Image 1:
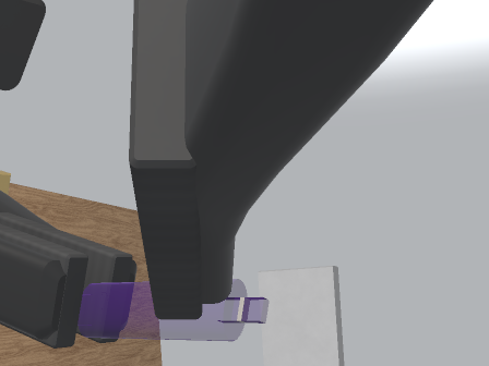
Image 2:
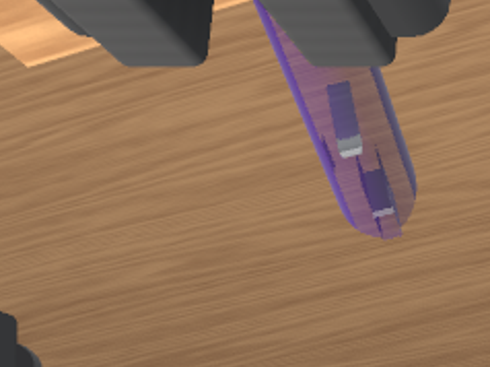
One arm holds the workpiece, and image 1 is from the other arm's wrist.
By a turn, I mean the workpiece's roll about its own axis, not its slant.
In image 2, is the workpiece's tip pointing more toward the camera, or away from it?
Away
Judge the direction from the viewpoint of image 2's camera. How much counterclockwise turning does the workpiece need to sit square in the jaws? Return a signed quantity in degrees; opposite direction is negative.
-18
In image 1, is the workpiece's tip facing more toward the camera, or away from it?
Toward
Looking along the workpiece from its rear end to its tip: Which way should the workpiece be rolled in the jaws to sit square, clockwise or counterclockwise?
Clockwise
